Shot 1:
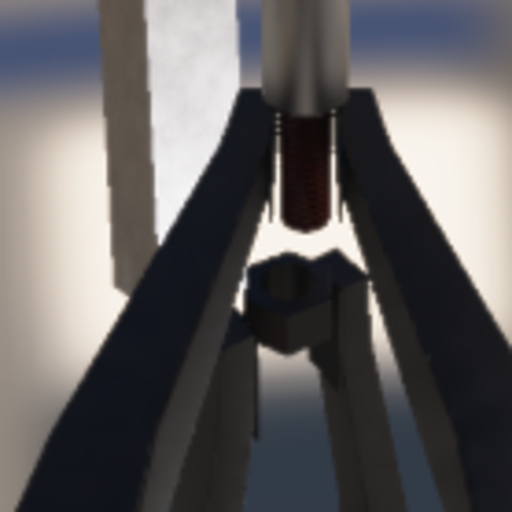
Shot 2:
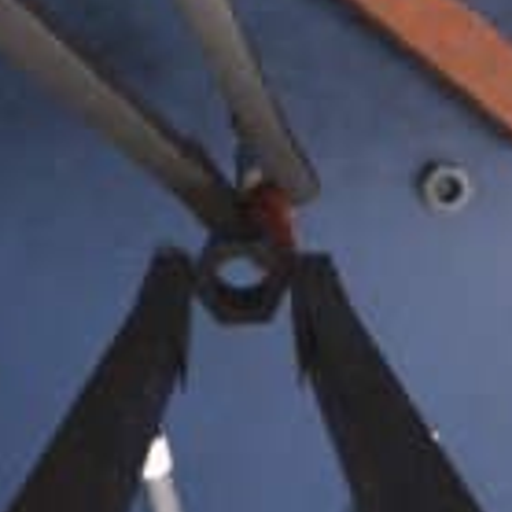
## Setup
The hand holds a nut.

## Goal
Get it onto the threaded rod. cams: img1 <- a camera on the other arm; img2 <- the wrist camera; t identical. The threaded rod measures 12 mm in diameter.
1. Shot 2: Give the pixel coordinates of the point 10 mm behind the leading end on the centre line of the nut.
(241, 284)

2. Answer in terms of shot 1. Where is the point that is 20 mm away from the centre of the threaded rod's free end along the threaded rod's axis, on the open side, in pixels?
(305, 290)

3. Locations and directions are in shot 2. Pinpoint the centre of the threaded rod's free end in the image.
(272, 253)

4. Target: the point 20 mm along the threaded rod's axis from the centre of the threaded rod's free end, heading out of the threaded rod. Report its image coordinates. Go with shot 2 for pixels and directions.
(276, 299)

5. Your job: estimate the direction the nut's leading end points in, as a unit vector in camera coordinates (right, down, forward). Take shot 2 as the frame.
[-0.01, -0.24, 0.97]

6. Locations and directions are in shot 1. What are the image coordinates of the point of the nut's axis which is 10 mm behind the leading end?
(288, 318)

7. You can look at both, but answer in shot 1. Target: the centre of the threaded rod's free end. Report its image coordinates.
(305, 218)

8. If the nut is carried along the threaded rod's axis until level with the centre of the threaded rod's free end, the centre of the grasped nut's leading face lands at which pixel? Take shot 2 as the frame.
(242, 239)

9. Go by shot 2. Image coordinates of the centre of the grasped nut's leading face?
(242, 262)

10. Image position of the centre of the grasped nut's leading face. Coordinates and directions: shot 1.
(288, 280)

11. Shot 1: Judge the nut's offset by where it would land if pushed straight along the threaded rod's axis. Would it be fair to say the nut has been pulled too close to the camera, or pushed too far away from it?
pulled

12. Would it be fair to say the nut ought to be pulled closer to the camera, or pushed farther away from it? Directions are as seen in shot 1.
pushed

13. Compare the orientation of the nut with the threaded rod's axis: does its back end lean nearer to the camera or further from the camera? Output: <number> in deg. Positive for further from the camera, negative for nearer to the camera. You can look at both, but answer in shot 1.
-2

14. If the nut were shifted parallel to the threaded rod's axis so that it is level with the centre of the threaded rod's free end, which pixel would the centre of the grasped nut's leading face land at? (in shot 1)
(287, 239)

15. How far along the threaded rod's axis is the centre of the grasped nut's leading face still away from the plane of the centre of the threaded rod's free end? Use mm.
10.8 mm
